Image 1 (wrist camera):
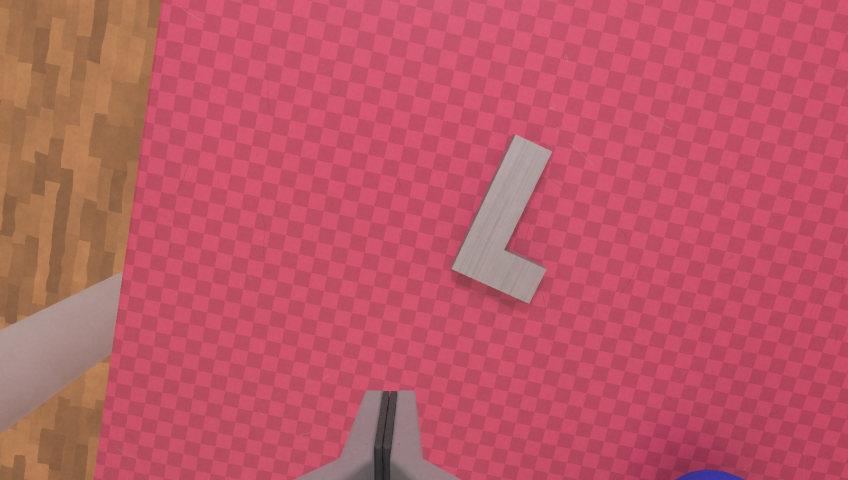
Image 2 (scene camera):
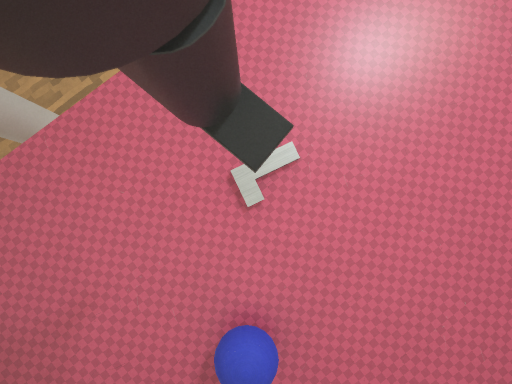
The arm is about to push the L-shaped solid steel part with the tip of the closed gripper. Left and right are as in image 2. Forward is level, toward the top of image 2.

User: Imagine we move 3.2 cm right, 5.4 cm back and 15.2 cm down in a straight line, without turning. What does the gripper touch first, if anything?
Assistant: Nothing
